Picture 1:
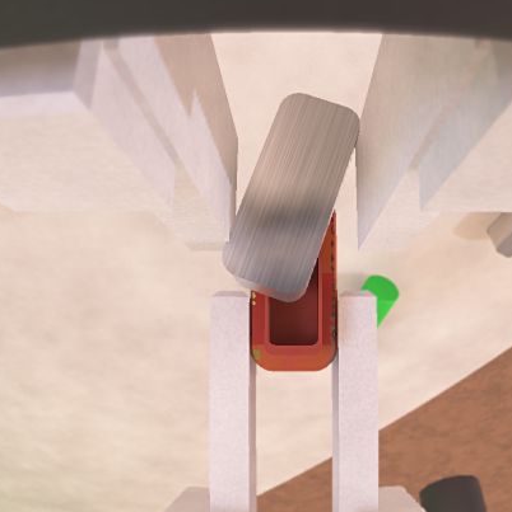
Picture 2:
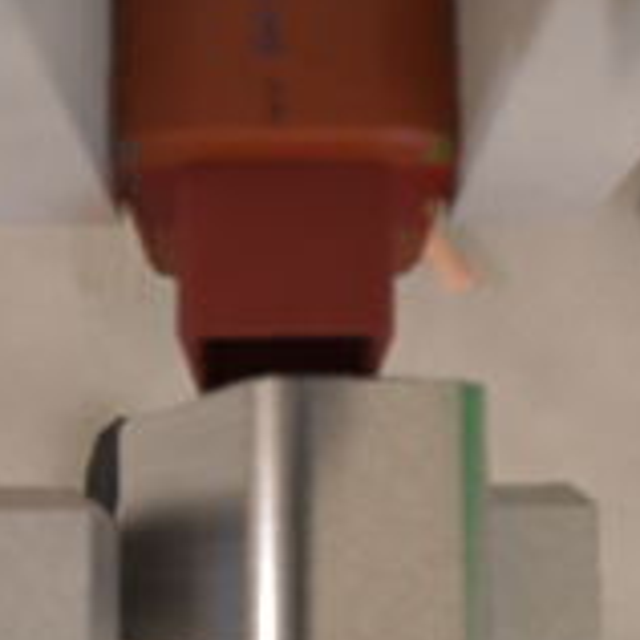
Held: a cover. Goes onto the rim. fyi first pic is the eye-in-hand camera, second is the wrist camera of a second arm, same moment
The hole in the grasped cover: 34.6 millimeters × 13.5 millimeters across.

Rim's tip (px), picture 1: [293, 275]
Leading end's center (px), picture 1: [293, 211]
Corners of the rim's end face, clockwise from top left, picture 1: [266, 197], [321, 197], [322, 355], [264, 354]
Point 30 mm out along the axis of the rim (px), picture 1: [292, 248]
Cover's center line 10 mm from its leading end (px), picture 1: [293, 197]
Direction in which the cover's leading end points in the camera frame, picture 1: [-0.01, 0.24, 0.97]
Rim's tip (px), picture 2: [285, 371]
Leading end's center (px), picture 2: [285, 407]
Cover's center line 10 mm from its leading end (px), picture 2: [285, 553]
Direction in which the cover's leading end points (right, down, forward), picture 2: [0.00, -0.97, 0.26]
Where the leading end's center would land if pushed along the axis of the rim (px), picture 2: [285, 398]
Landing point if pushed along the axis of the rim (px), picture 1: [293, 212]

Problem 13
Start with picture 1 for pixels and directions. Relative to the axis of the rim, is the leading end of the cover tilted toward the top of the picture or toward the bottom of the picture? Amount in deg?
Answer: 1 deg down

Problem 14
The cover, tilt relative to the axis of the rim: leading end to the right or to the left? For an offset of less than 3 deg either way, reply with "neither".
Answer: neither

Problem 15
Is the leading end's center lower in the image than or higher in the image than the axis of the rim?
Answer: Higher

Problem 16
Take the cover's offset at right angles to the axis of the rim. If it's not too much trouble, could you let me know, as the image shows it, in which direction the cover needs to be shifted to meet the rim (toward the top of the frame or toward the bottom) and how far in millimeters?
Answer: Toward the bottom of the frame, 13.3 mm

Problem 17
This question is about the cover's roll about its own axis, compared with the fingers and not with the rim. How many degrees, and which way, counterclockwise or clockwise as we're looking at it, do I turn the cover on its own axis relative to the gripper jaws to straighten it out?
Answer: 19 degrees counterclockwise

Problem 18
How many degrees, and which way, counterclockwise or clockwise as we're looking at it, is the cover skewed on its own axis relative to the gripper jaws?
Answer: 19 degrees clockwise

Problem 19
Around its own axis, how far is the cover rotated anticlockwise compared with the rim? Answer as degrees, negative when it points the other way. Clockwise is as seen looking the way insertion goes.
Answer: -19

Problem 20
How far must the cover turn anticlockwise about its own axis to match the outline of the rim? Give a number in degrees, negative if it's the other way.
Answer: 19
